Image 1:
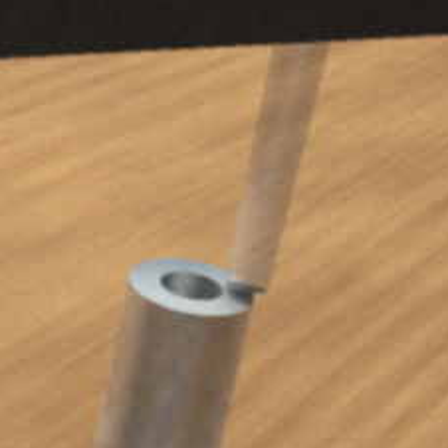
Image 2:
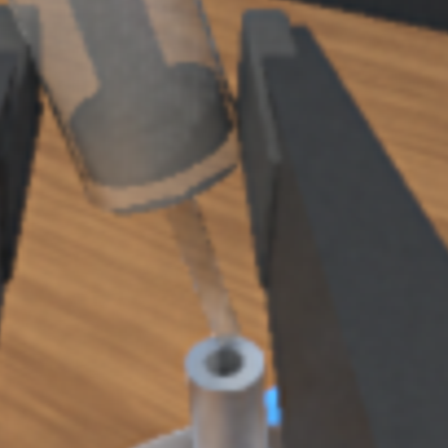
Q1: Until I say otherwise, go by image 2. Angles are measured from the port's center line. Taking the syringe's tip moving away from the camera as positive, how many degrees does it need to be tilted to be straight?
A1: 5°

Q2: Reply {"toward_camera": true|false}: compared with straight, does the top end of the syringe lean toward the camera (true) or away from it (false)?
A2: {"toward_camera": false}

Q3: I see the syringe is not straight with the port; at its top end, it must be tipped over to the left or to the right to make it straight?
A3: It must be tipped to the right.

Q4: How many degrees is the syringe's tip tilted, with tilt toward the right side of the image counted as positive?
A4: 14°

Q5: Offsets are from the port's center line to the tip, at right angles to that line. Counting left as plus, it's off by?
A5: -0.6 mm

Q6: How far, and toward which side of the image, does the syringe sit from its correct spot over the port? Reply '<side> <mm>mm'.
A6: right 0.6mm

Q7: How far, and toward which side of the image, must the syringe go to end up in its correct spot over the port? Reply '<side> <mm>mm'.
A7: left 0.6mm

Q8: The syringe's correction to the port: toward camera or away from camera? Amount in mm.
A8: Toward camera, 3.9 mm.

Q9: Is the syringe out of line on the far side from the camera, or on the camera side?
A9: On the far side from the camera, 3.9 mm.

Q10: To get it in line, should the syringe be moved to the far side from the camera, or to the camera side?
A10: To the camera side, 3.9 mm.
